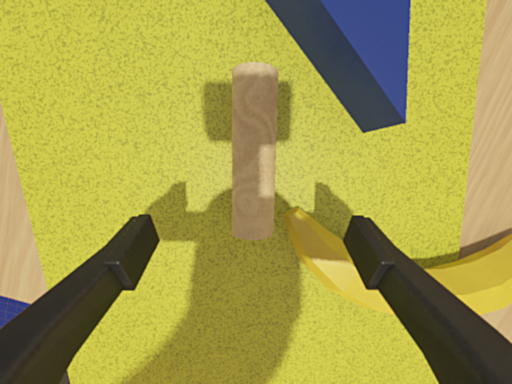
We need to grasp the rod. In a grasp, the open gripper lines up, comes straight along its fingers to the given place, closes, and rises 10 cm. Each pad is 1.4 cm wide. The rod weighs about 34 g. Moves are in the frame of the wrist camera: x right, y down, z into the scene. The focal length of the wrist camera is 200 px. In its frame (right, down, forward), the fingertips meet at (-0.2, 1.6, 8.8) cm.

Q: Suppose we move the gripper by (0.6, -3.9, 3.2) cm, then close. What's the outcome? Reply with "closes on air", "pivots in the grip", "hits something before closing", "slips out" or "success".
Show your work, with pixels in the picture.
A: Open fingertips: (192, 153) and (331, 154)
Their height above the table: 1.8 cm
Way in: clear.
The fingers overlap it by 1.3 cm from their tips.
Width at the pads: 2.6 cm
Once gripped, the pads press on it about 10° from head-on.
Weight: about 34 g
Center of mass: (253, 157)
The pads can hold that.
Answer: success

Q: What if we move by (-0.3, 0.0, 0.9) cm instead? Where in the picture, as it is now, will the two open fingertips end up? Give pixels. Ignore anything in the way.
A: (159, 224) and (333, 225)

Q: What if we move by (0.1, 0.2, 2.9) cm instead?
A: (182, 221) and (324, 221)

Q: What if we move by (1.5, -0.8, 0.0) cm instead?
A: (191, 210) and (380, 211)

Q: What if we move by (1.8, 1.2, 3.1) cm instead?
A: (212, 239) and (352, 239)

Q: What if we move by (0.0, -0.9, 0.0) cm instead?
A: (156, 206) and (346, 207)

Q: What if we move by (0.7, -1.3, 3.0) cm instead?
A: (193, 196) and (336, 196)
